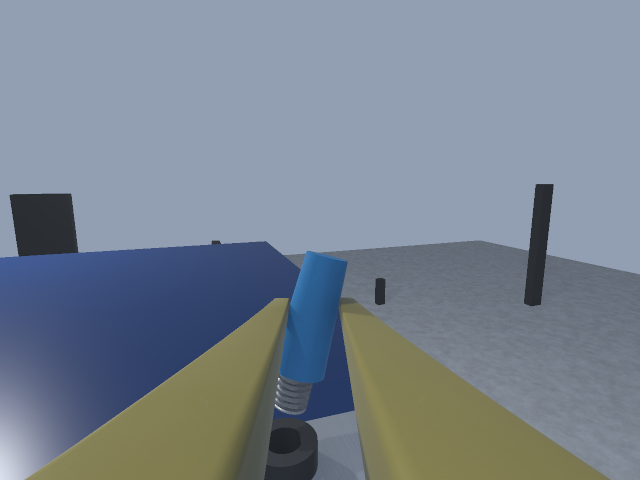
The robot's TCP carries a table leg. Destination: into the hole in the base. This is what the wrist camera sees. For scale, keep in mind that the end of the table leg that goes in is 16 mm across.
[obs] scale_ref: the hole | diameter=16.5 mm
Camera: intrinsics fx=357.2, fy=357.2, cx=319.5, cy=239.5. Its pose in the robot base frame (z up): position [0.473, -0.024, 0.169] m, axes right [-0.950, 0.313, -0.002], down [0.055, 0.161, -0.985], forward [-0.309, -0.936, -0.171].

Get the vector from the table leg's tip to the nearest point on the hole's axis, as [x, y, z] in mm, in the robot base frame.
[2.4, -0.8, 0.0]

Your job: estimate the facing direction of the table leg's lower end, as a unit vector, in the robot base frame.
[0.28, 0.06, -0.96]

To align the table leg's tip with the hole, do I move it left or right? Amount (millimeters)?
2.5 mm left

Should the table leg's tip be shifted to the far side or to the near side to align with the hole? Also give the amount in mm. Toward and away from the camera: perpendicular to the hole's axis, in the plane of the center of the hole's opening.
0.3 mm to the far side

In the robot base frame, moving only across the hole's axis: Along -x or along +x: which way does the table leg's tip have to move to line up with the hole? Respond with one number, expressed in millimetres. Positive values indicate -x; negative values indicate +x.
-2.4

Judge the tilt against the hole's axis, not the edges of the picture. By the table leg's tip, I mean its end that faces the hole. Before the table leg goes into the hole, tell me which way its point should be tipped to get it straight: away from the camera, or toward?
Away

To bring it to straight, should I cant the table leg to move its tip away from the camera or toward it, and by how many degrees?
Tip away from the camera, 7°

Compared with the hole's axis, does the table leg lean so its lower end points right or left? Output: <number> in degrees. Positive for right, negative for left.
-15

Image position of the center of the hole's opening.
(283, 440)

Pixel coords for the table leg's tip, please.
(288, 405)

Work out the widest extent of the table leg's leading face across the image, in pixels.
33

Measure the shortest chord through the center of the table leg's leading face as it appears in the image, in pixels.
16

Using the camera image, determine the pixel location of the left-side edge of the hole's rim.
(265, 441)

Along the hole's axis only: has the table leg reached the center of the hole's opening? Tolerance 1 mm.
no

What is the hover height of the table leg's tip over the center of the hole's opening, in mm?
17.0

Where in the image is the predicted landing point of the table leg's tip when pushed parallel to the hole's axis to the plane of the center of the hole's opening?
(289, 440)

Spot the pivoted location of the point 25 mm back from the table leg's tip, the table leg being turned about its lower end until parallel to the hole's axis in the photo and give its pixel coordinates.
(287, 352)
